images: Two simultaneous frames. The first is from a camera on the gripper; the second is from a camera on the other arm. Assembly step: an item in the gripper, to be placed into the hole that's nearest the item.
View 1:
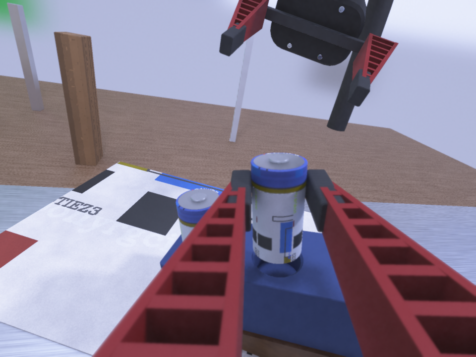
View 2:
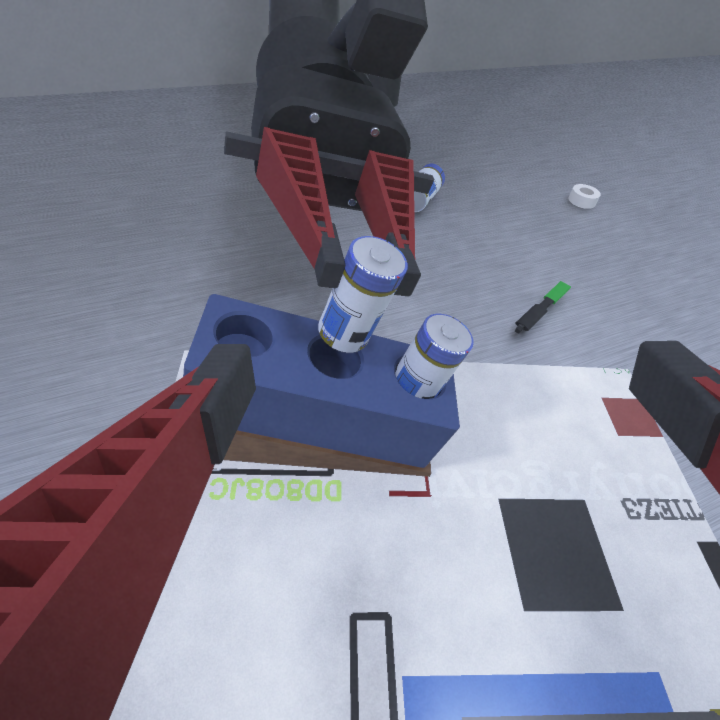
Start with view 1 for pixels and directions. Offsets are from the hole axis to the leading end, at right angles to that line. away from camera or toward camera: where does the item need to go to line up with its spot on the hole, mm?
away from camera, 5.3 mm

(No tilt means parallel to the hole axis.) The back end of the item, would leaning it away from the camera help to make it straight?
No

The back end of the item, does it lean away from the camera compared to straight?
Yes
